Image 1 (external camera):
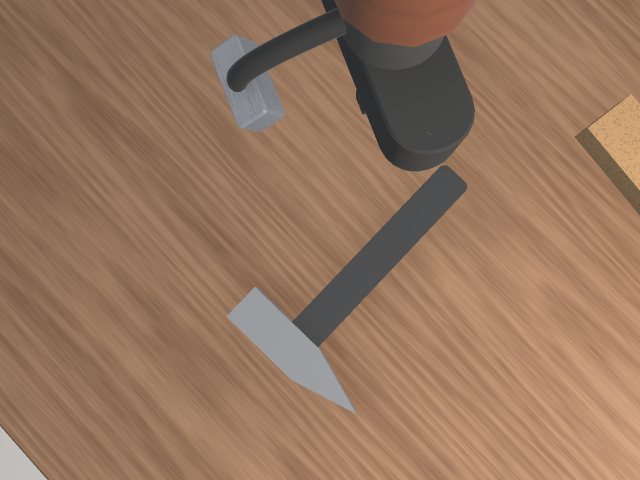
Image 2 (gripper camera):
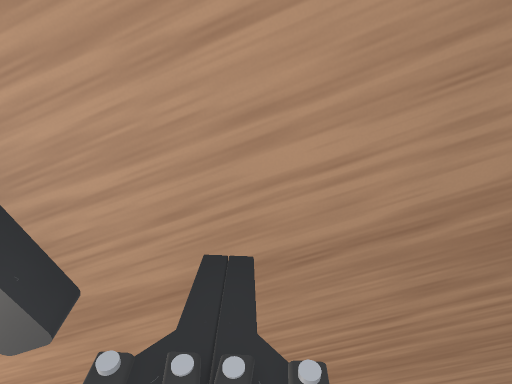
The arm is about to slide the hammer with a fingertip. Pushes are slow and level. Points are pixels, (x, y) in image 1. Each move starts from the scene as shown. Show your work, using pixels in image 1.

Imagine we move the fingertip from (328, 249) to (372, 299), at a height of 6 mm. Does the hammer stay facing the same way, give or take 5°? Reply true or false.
Center of mass: (295, 337)
Looking along the push, its line passes 62 mm left of the center of mass.
Pushing on the left turns it clockwise.
Answer: false

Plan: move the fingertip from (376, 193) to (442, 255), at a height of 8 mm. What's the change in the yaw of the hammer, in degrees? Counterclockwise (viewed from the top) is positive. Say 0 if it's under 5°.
Center of mass: (295, 337)
Looking along the push, its line passes 123 mm left of the center of mass.
Pushing on the left turns it clockwise.
Answer: -25
